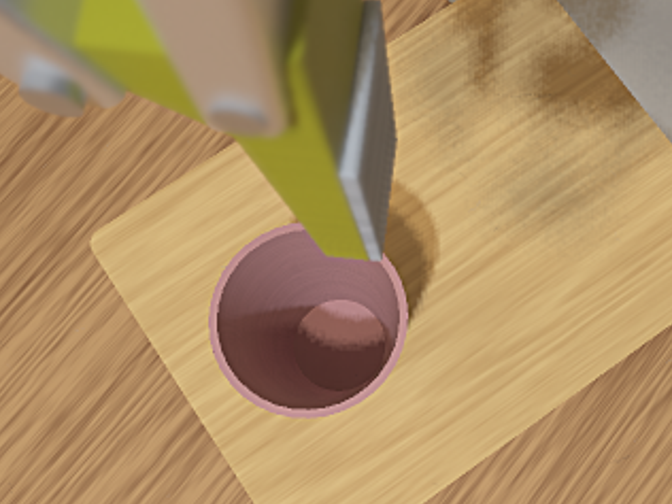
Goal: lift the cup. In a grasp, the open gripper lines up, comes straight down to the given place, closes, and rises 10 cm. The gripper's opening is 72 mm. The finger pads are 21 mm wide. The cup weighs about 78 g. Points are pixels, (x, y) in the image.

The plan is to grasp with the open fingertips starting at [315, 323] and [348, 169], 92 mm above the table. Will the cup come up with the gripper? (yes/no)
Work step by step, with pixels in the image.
Way in: clear.
The fingers overlap it by 7 mm from their tips.
Width at the pads: 6 mm
Once gripped, the pads press on it about 10° from head-on.
Weight: about 78 g
Center of mass: [327, 334], 40 mm horizontally from the middle of where it's gripped
The pads can hold that.
Answer: yes
